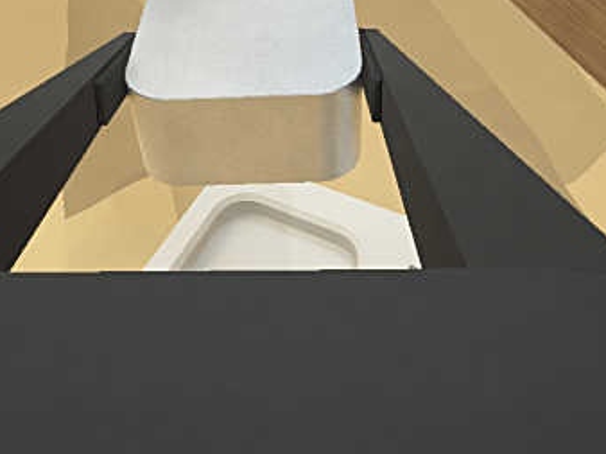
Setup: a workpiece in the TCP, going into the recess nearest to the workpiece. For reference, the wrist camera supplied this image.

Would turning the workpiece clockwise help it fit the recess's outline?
Yes.
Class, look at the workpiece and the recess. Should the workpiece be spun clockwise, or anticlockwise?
clockwise
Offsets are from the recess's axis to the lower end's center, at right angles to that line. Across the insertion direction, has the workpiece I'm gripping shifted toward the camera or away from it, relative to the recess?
It has shifted toward the camera.
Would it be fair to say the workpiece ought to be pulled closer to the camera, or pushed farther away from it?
pushed
